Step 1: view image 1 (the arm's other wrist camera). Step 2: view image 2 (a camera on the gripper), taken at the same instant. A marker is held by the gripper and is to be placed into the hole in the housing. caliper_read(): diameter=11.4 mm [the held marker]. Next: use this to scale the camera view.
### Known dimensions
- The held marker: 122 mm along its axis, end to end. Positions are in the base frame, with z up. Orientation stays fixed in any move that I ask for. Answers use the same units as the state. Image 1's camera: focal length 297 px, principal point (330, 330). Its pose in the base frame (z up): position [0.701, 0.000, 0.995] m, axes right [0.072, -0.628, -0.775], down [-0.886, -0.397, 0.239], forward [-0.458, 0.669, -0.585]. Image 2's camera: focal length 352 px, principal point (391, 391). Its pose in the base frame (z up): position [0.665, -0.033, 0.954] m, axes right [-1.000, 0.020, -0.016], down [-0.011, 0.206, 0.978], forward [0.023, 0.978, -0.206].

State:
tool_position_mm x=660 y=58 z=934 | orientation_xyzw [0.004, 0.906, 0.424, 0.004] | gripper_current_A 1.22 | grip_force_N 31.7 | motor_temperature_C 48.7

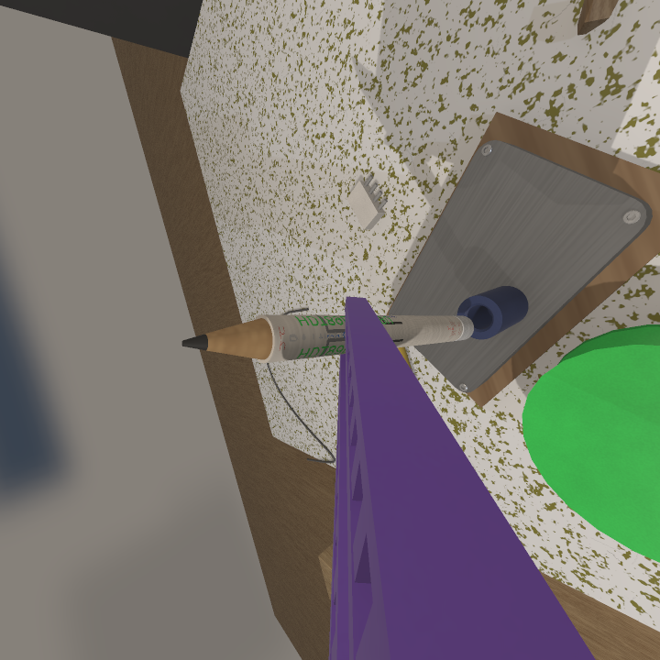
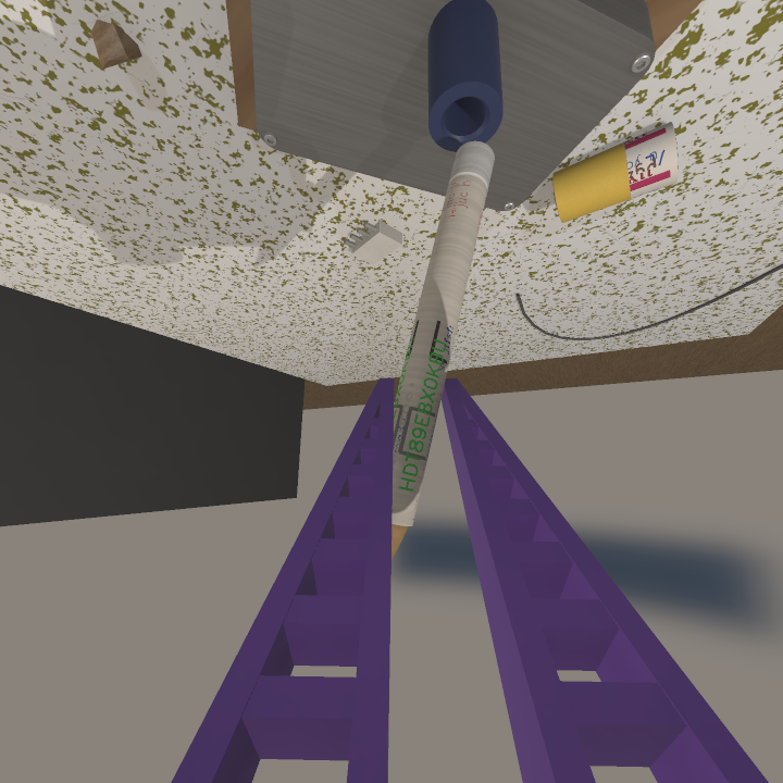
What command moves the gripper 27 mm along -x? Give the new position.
x=633 y=58 z=934
